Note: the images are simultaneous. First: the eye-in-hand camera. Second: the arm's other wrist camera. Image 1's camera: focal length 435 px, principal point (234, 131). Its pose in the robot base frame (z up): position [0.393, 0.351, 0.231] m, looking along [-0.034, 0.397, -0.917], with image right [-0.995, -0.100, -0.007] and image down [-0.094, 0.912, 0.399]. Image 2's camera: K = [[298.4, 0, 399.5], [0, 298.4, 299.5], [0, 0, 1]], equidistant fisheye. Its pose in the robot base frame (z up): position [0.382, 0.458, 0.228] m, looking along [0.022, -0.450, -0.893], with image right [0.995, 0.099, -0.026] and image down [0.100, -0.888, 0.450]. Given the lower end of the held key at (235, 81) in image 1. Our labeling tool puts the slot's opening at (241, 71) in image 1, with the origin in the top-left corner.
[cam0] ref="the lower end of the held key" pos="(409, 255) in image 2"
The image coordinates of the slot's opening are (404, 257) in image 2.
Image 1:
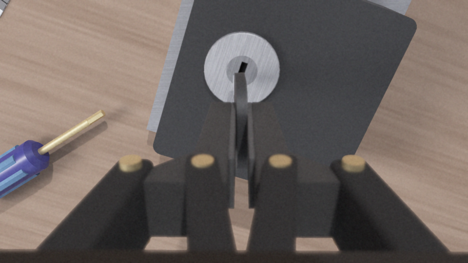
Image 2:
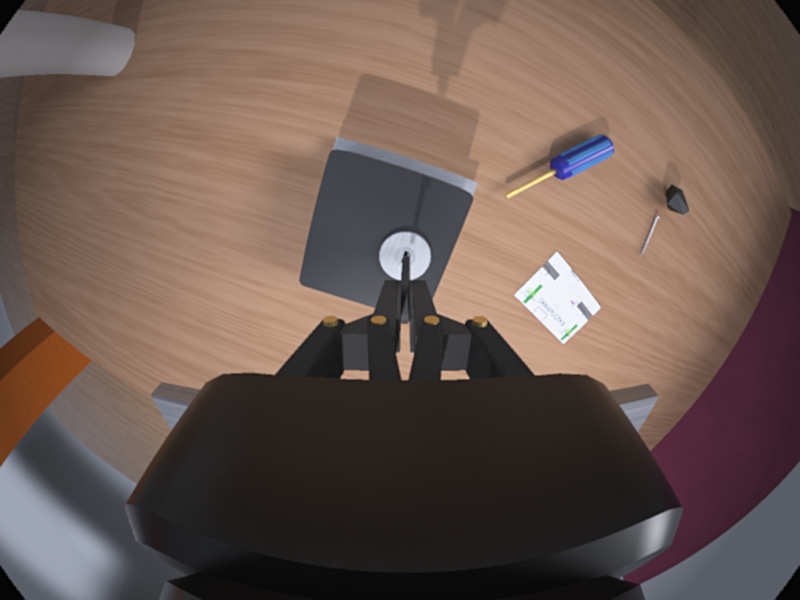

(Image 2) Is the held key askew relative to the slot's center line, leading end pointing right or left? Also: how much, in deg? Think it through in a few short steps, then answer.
Leading end at (409, 255)
50 mm back along its center line: (405, 294)
If it were straight, that would be at (409, 291)
The difference has a component of 4.2 px left
At about 2.28 px/mm, that's 4.2 / 2.28 = 1.8 mm
Its rear end leans asin(1.8 / 50) = 2° that way, so its leading end points right
Answer: 2 deg right
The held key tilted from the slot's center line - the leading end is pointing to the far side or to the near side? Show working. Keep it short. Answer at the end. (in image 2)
Leading end at (409, 255)
50 mm back along its center line: (405, 294)
If it were straight, that would be at (409, 291)
The difference has a component of 2.9 px to the far side
At about 2.06 px/mm, that's 2.9 / 2.06 = 1.4 mm
Its rear end leans asin(1.4 / 50) = 2° that way, so its leading end points to the near side
Answer: near side
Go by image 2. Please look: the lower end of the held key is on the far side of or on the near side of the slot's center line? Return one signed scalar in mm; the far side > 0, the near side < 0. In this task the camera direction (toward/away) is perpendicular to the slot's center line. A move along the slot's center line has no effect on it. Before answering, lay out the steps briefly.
Image 2: leading end at (409, 255), slot at (404, 257)
Image 1: leading end at (235, 81), slot at (241, 71)
Let g be the gap along the axis, d the offset away from image 2's camera, and s the offset to the right in image 2
s ≈ 2.6 mm
In image 2 it looks -0.9 mm out along the axis: 0.32 g + 0.95 d - 0.02 s = -0.9
In image 1 it looks 4.2 mm out along the axis: 0.27 g - 0.96 d - 0.04 s = 4.2
Solving: g = 5.8 mm, d = -2.8 mm
Answer: -2.8
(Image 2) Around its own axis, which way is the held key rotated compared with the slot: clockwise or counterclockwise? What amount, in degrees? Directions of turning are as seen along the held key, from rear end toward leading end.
19 deg counterclockwise
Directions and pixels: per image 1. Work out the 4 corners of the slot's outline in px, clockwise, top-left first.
(241, 61), (248, 63), (241, 80), (235, 78)
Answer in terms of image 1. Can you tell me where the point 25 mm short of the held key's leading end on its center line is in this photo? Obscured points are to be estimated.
(237, 100)
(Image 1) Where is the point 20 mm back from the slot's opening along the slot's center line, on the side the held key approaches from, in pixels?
(242, 85)
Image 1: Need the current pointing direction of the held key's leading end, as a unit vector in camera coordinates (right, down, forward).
[-0.03, -0.37, 0.93]
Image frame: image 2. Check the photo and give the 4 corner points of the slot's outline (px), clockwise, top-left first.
(404, 250), (409, 252), (405, 263), (400, 262)
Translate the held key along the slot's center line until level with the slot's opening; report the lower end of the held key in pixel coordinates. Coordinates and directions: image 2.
(409, 252)
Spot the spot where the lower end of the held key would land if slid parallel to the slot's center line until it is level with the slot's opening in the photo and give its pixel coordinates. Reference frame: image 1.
(235, 77)
